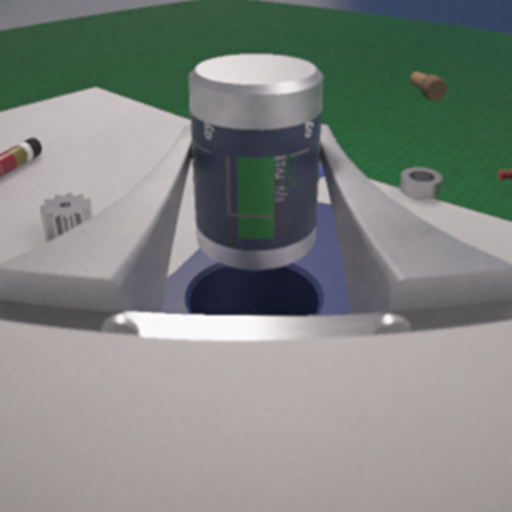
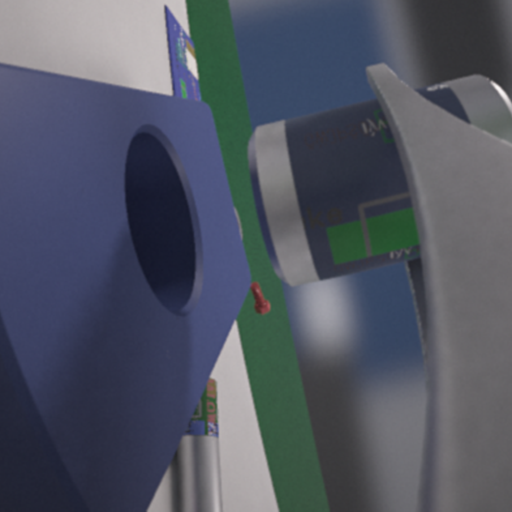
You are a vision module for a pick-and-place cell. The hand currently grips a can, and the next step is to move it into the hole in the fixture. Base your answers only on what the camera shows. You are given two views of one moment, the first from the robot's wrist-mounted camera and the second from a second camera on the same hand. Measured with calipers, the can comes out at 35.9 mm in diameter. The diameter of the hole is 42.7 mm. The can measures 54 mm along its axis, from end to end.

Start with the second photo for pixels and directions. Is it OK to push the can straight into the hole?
Yes. It's lined up and straight, so push it straight in.
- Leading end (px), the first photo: [255, 240]
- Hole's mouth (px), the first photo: [254, 295]
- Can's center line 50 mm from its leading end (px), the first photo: [255, 82]
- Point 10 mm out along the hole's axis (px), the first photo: [254, 271]
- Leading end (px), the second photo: [268, 208]
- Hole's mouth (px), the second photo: [170, 219]
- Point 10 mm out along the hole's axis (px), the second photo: [210, 211]
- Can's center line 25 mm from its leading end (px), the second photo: [379, 182]
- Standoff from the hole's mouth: 24 mm
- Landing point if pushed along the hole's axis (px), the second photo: [168, 227]
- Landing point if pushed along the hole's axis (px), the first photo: [255, 299]
